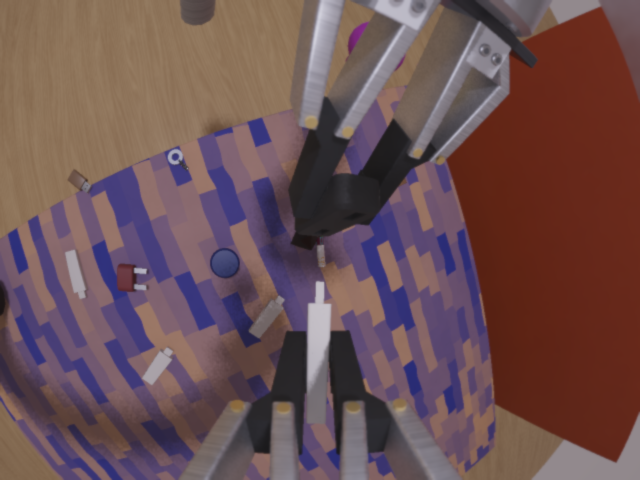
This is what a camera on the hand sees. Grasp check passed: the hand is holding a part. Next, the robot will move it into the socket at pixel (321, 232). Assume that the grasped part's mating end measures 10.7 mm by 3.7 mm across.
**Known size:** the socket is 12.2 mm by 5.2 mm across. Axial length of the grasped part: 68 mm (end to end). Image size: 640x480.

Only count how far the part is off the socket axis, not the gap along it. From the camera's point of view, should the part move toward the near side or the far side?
Toward the far side.
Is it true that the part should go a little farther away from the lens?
Yes
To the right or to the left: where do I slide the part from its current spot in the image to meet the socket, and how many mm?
To the right, 1.1 mm
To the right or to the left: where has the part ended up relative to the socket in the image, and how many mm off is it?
To the left, 1.1 mm
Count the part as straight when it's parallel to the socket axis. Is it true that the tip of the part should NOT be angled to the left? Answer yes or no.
no
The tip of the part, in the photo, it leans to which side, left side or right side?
right
